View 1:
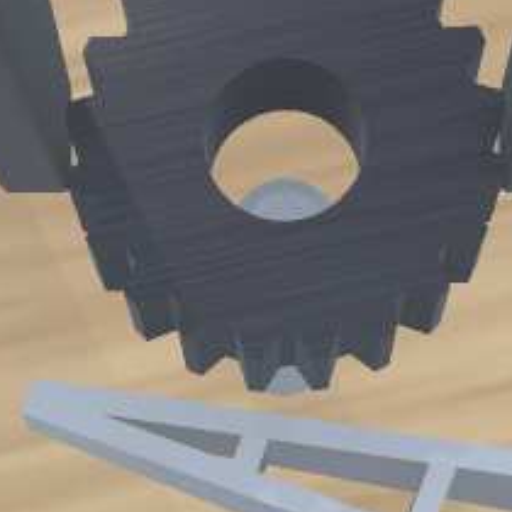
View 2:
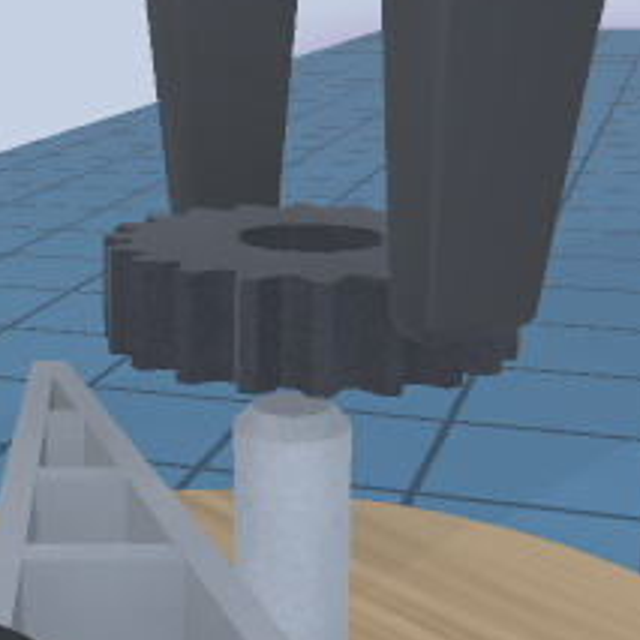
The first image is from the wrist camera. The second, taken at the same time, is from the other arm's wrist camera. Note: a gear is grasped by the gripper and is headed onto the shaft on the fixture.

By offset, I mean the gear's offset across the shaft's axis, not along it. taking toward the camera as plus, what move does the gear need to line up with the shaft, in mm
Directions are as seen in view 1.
+2 mm

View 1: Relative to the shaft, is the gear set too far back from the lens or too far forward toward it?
Too far back from the lens, 2 mm.

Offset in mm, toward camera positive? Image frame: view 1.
-2 mm

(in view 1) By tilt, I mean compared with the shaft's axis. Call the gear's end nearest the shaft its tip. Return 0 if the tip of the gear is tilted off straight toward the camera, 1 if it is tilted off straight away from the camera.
0

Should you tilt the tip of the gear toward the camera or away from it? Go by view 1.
away
